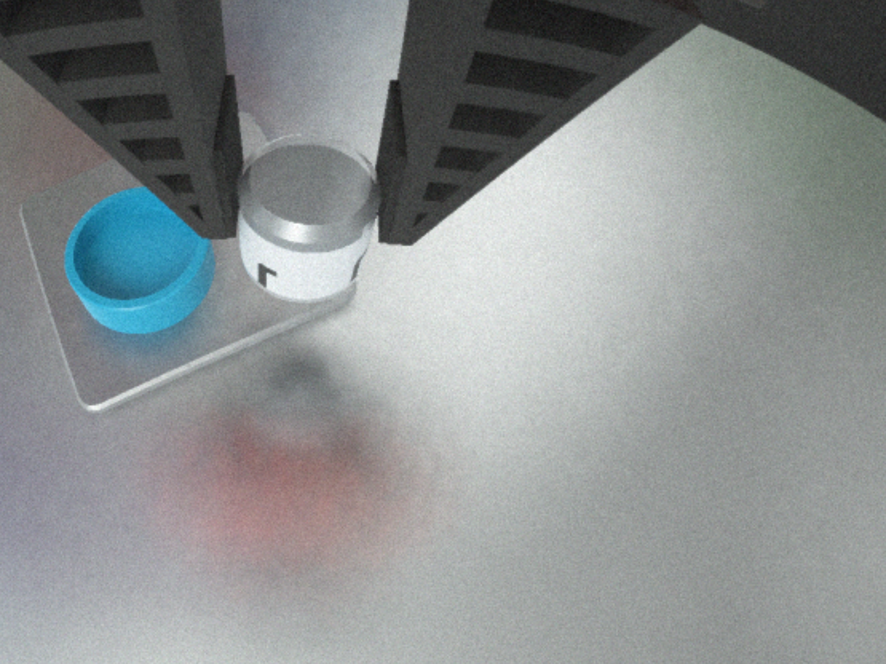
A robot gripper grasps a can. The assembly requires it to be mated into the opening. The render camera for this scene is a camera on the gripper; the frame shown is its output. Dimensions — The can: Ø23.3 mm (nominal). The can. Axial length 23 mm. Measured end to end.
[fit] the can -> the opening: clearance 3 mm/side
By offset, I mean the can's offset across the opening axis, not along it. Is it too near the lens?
Yes
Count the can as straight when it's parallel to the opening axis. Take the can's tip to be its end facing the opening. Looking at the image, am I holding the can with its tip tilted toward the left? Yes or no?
Yes
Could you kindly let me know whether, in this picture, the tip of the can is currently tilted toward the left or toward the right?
The tip is tilted toward the left.
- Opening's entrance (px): [134, 243]
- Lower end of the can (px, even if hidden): [302, 254]
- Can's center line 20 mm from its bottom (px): [309, 189]
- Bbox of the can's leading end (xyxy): [251, 214, 351, 298]
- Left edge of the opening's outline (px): [73, 260]
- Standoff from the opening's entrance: 12 mm
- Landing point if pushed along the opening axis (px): [301, 286]
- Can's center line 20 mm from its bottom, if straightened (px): [303, 189]
